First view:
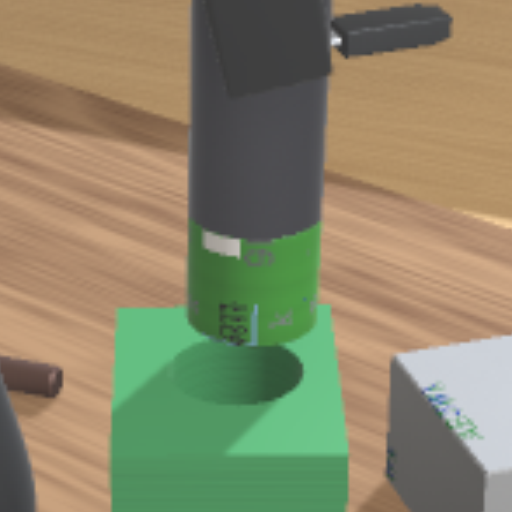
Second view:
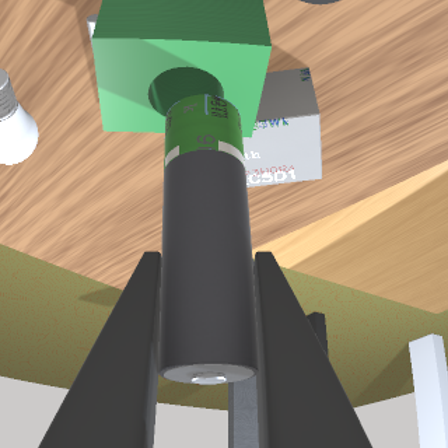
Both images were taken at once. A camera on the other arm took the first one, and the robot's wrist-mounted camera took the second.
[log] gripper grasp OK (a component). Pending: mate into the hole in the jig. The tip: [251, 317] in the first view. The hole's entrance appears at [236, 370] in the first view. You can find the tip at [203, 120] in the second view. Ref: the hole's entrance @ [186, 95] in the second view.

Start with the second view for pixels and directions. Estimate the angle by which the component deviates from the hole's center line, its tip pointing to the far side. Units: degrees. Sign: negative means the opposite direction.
-1

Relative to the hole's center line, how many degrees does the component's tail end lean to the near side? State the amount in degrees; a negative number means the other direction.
-1

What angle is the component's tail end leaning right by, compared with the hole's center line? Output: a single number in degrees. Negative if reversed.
1

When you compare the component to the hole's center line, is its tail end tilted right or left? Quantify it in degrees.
1° right

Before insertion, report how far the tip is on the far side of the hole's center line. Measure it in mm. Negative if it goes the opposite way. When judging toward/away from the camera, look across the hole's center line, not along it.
2.8

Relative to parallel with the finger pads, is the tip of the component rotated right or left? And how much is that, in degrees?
1° left
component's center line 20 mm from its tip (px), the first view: [255, 205]
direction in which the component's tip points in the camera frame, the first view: [0.03, 0.87, 0.50]
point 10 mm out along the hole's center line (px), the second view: [185, 120]
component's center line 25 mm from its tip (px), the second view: [205, 194]
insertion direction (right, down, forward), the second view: [0.03, -0.87, 0.50]
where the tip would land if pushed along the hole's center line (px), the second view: [203, 103]
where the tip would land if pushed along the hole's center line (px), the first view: [251, 354]

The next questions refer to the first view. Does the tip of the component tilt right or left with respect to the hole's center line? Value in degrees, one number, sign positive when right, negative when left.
-1
